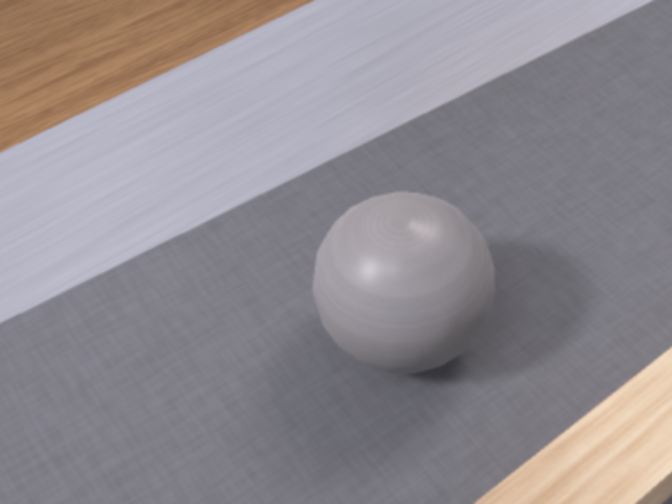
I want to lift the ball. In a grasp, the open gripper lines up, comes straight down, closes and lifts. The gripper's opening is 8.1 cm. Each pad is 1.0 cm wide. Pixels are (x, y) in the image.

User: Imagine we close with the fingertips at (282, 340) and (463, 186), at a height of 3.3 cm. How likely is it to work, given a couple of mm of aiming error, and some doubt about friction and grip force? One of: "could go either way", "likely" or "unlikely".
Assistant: likely
